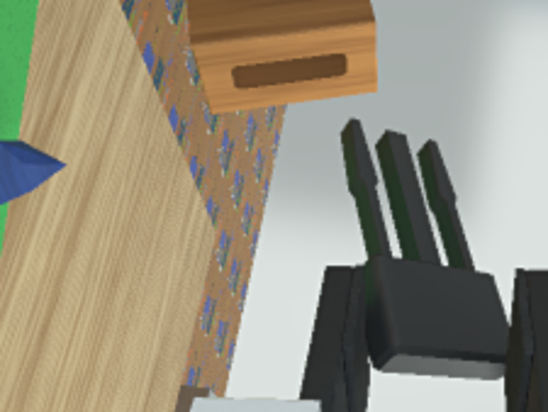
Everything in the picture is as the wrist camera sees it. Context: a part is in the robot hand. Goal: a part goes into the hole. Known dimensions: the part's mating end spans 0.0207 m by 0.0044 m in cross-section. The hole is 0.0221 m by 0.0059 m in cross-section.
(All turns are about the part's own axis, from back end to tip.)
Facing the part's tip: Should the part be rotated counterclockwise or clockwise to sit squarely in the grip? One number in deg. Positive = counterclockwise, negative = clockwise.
-33

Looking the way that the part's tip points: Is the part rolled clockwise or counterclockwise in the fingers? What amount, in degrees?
clockwise, 33°

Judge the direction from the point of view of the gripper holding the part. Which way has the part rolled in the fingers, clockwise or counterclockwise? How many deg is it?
clockwise, 33°
